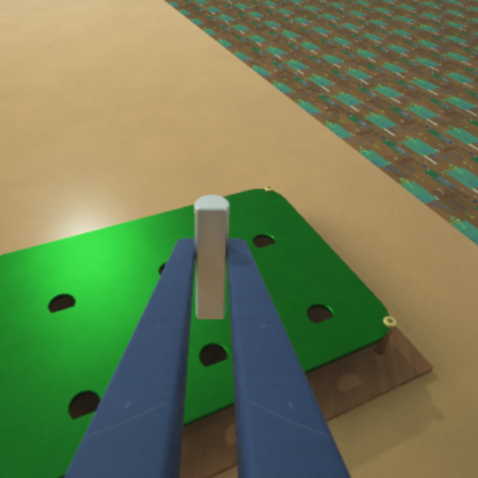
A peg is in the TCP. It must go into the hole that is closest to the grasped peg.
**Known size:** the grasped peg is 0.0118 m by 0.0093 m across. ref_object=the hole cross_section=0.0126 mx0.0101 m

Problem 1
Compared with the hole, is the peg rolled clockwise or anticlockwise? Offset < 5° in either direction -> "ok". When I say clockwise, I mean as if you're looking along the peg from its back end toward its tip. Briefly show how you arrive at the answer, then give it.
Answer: Across its tip, its midline runs from (197, 313) to (224, 313)
Matched to the hole, that would run from (198, 317) to (223, 309)
So it's rolled about 24° clockwise
Answer: clockwise

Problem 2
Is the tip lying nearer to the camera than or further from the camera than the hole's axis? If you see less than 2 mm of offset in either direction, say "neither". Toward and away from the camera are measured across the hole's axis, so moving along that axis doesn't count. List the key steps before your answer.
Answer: Tip at (210, 313), hole at (213, 355)
Gap along the axis ≈ 34.4 mm
Pushed straight in, it lands at (210, 364)
Its miss has a component of 8.9 px nearer to the camera
Scale that way ≈ 1.99 px/mm
Offset = 8.9 / 1.99 = 4.5 mm
Answer: nearer

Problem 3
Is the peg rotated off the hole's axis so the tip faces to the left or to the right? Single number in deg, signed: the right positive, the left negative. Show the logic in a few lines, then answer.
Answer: Tip at (210, 313)
50 mm back along its center line: (211, 207)
If it were straight, that would be at (211, 216)
The difference has a component of 0.7 px to the right
At about 2.98 px/mm, that's 0.7 / 2.98 = 0.2 mm
Its back end leans asin(0.2 / 50) = 0° that way
Answer: 0

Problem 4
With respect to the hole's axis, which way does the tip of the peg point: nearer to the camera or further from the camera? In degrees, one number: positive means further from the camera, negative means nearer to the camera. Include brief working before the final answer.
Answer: If it were straight, the peg would be seen about 39° from end-on
It's seen about 44° from end-on
Its back end leans 44 - 39 = 5° further from the camera, so its tip points nearer to the camera
Answer: -5
